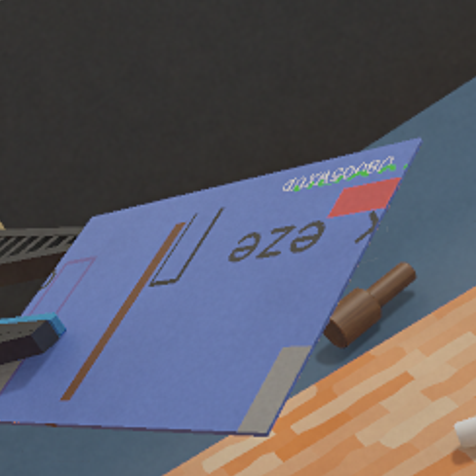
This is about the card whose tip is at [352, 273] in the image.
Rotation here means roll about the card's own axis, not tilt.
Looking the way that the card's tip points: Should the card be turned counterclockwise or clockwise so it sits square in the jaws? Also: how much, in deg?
Counterclockwise, 12.4°
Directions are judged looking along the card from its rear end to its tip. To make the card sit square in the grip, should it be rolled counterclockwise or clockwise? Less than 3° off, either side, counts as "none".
Counterclockwise
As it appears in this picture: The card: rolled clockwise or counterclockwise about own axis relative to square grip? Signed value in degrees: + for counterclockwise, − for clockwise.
12.4
